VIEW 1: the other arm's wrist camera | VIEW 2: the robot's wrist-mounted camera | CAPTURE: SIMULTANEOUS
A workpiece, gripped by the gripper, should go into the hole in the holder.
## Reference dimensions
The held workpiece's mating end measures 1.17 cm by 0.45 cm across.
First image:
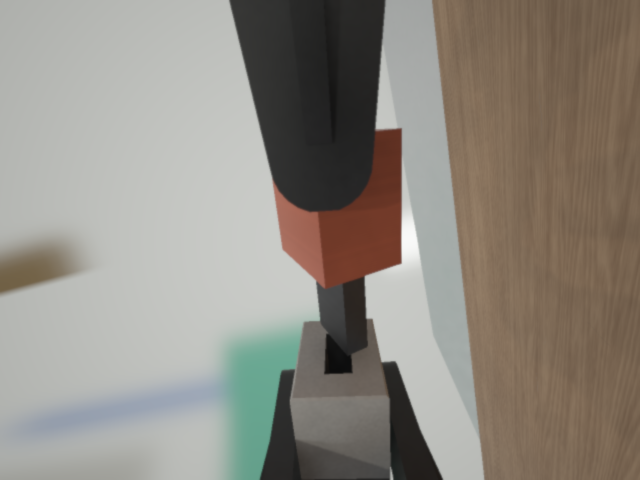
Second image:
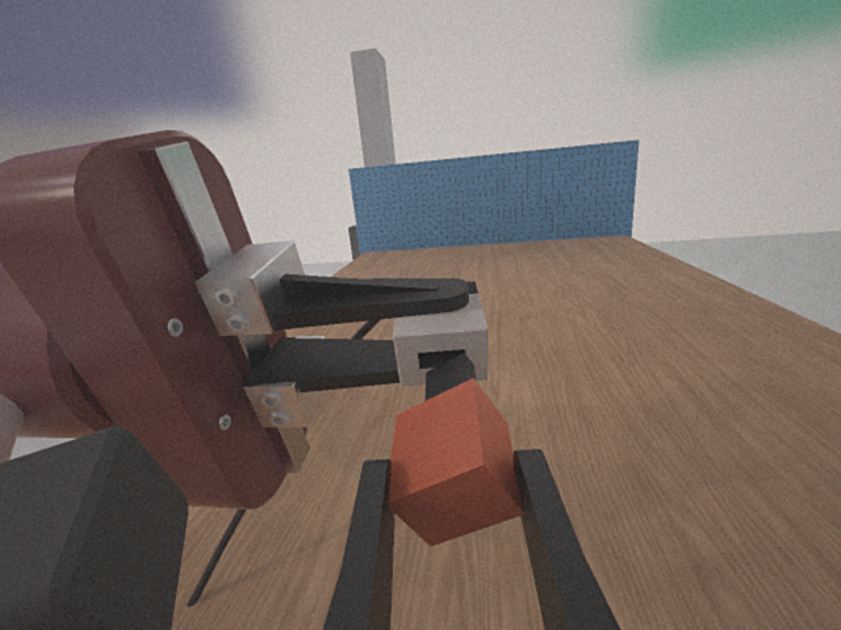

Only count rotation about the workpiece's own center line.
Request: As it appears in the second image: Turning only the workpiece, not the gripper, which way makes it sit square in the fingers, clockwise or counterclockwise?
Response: clockwise
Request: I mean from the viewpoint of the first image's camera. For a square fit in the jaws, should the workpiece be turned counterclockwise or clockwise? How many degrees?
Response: clockwise, 28°
